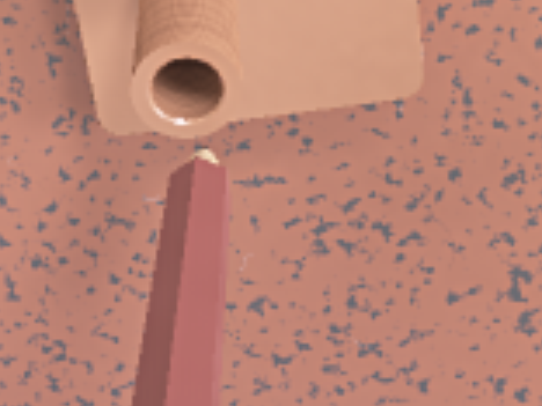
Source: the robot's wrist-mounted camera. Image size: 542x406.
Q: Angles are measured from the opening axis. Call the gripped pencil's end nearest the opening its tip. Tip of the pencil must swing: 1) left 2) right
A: 1
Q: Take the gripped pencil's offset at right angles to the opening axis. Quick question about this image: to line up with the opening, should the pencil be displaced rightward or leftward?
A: It should be displaced leftward.
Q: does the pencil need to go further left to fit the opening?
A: yes
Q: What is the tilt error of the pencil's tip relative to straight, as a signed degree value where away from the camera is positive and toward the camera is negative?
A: +9.9°
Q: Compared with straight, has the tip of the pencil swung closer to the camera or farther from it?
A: farther
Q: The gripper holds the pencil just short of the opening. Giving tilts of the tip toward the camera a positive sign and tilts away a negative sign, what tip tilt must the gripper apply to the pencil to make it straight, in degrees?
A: +9.9°
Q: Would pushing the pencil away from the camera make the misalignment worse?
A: Yes
